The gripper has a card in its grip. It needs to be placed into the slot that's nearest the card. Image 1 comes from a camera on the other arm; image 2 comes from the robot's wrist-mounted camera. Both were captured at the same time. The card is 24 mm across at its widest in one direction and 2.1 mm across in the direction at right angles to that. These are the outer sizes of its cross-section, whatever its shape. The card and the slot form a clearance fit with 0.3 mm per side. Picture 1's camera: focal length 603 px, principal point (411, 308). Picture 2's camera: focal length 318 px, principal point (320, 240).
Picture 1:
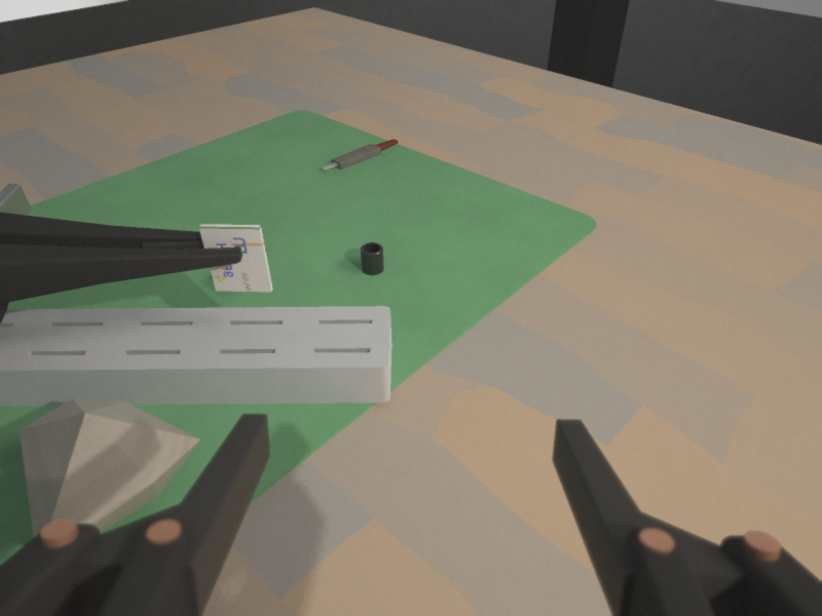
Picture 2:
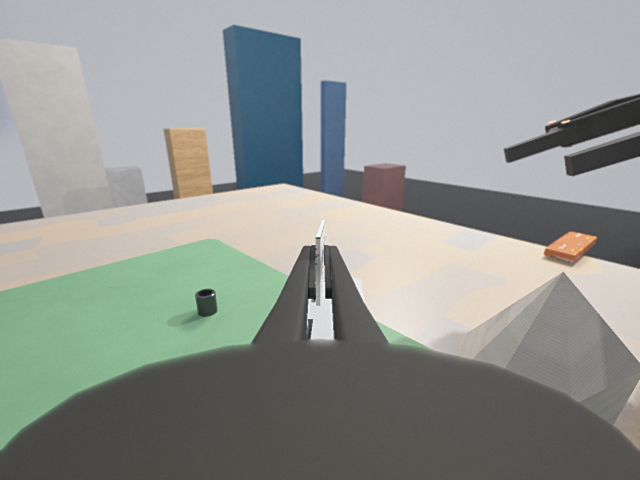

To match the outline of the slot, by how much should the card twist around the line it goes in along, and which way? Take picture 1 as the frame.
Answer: Anticlockwise, 3°.
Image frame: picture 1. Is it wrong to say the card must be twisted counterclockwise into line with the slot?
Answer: No
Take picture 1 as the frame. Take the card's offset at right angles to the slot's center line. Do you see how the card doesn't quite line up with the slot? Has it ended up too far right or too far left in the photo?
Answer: It's ended up too far left.
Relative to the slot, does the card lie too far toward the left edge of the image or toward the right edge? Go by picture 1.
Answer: It lies too far toward the left edge.
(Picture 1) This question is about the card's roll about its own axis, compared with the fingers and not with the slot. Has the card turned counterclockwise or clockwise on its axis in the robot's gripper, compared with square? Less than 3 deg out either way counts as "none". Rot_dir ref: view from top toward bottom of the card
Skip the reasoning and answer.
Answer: clockwise
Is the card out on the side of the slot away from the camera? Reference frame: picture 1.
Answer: No
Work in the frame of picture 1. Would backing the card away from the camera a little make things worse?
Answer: No
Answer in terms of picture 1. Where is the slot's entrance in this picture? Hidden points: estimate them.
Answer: (255, 322)
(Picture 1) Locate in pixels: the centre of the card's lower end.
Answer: (244, 290)
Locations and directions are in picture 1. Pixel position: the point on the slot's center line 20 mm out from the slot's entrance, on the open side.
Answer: (247, 287)
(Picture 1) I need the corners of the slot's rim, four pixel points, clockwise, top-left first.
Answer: (229, 321), (282, 320), (281, 324), (228, 324)
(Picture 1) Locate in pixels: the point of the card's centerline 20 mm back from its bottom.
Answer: (235, 251)
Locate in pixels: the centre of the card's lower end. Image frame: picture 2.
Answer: (320, 292)
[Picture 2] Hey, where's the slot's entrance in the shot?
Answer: (308, 333)
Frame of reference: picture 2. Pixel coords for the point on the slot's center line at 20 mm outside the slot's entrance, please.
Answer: (308, 298)
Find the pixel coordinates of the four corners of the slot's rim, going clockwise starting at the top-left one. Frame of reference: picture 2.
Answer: (308, 318), (313, 319), (309, 350), (303, 349)
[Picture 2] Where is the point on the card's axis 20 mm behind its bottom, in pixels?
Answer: (320, 253)
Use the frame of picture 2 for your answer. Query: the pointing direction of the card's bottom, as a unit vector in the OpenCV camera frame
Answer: [0.00, 0.94, 0.35]
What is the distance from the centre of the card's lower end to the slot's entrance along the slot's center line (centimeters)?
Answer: 2.31
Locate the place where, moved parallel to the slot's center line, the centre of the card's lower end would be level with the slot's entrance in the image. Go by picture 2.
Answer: (320, 333)
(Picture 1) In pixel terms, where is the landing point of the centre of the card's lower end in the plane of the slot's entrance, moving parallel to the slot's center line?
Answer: (253, 331)
